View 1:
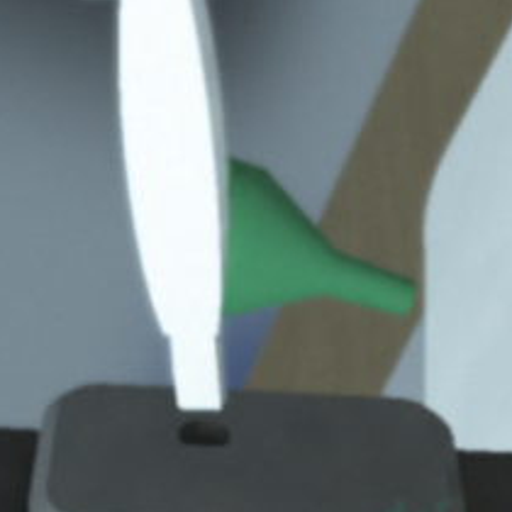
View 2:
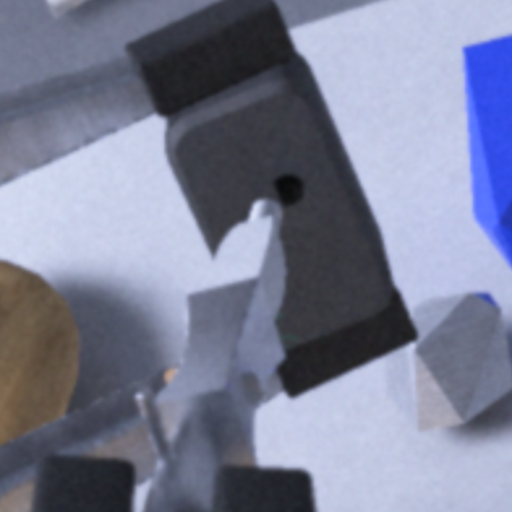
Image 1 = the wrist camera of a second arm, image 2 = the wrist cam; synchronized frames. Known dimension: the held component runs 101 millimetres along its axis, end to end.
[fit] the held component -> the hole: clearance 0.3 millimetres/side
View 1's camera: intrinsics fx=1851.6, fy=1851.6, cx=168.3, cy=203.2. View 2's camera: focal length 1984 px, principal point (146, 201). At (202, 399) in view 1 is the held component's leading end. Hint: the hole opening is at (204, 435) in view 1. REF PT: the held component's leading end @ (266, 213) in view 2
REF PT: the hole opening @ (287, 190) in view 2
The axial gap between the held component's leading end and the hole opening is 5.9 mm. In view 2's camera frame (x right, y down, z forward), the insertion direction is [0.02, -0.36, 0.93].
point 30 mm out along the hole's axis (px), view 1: (219, 115)
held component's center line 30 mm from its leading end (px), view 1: (169, 80)
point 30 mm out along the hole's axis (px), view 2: (301, 285)
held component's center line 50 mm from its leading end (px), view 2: (224, 364)
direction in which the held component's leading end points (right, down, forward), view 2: [0.14, -0.29, 0.95]
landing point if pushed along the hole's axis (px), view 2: (264, 196)
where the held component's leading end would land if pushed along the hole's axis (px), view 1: (199, 457)
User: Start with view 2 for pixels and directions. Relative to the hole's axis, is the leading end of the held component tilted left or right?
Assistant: right
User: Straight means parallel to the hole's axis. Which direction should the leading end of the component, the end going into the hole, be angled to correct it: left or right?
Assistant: left
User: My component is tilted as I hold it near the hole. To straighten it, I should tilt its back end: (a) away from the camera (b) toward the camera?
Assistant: a
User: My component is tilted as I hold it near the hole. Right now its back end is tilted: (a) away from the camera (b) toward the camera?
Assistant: b
